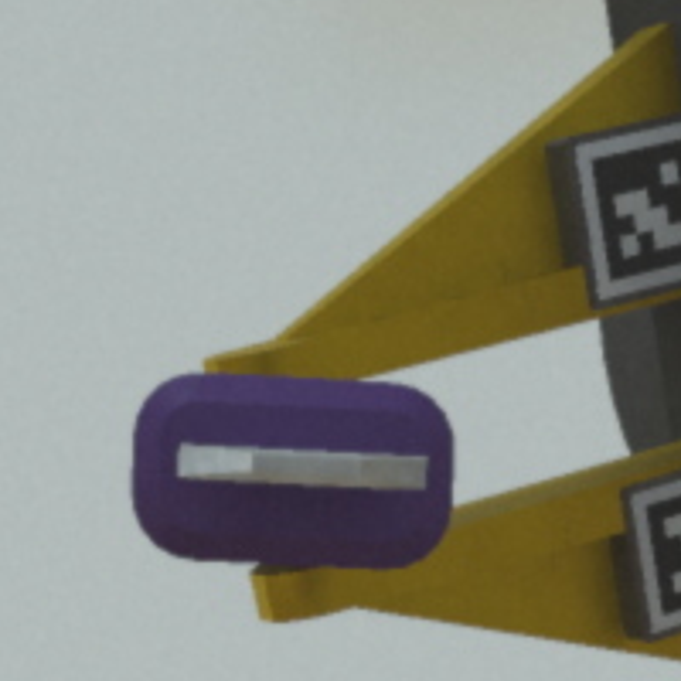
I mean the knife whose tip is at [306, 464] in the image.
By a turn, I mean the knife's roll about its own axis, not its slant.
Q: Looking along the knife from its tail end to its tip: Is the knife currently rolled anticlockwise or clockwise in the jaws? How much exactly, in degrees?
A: anticlockwise, 14.8°
